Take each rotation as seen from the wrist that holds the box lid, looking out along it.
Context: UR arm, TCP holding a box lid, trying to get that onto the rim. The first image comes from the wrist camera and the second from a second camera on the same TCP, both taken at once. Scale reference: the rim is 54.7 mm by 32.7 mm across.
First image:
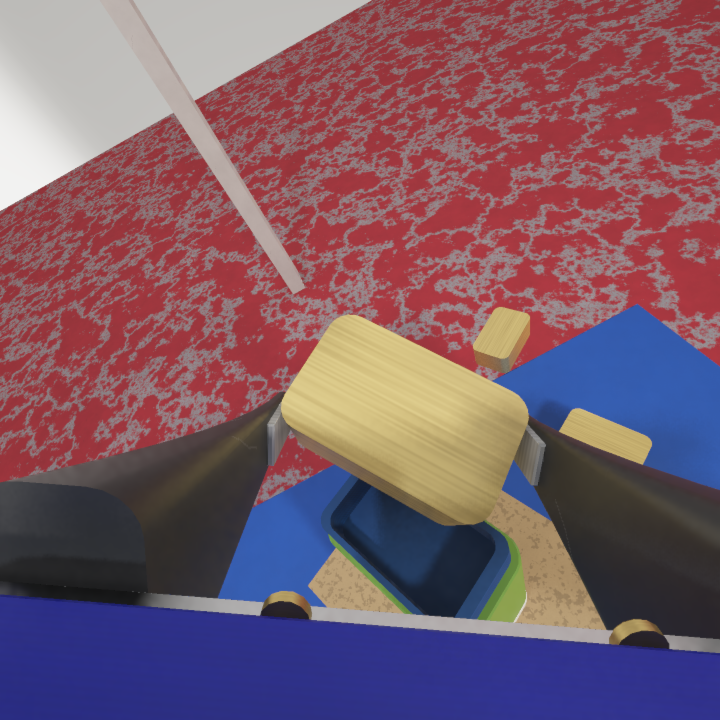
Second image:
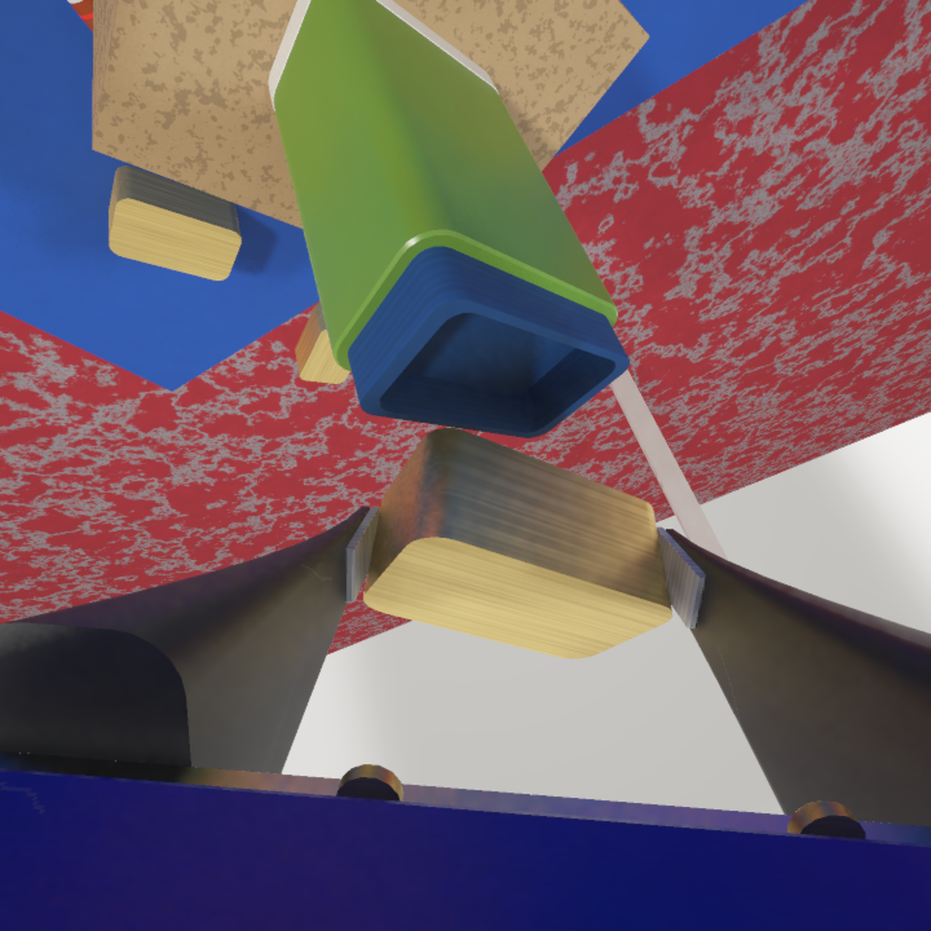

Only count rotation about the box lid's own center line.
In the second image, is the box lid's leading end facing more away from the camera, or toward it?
away
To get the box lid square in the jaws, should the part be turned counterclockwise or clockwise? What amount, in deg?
25° counterclockwise
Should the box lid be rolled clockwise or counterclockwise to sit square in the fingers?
counterclockwise
